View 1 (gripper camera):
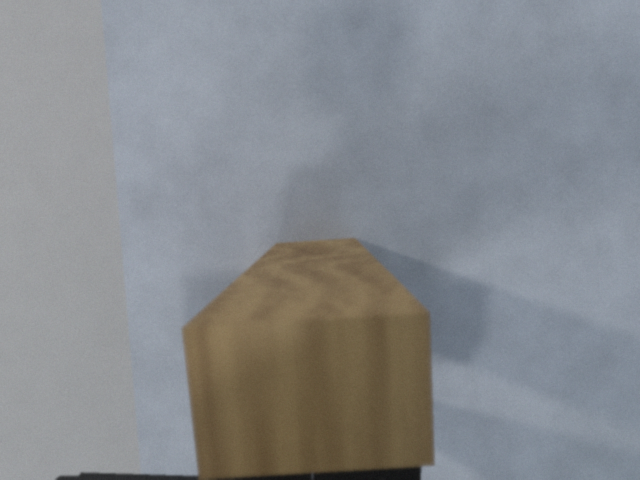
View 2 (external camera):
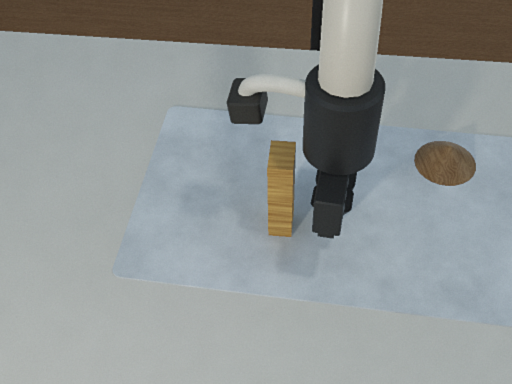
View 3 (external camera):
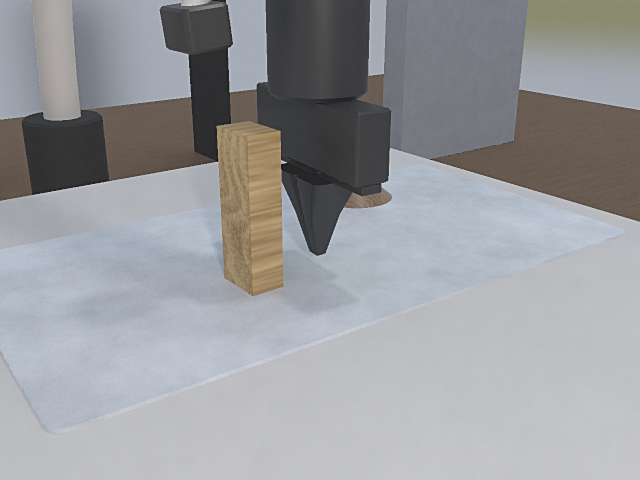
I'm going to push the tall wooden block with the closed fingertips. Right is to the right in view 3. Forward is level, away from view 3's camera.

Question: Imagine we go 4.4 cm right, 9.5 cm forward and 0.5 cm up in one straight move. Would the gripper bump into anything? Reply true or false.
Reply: false
